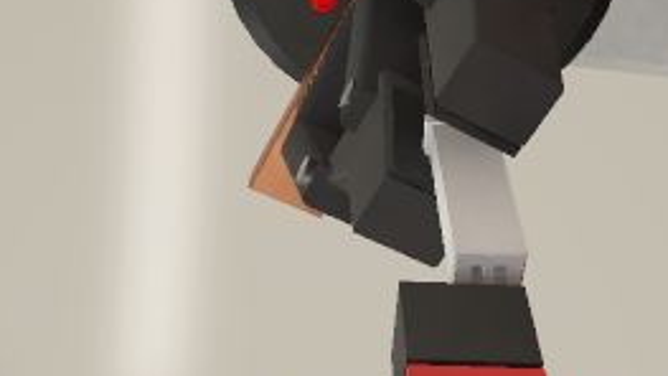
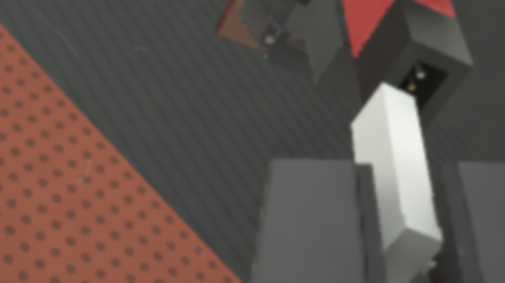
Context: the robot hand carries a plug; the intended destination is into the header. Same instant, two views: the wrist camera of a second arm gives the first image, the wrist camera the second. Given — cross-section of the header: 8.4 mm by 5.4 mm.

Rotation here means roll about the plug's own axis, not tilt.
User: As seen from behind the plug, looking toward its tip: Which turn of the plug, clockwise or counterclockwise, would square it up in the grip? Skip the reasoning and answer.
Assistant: counterclockwise
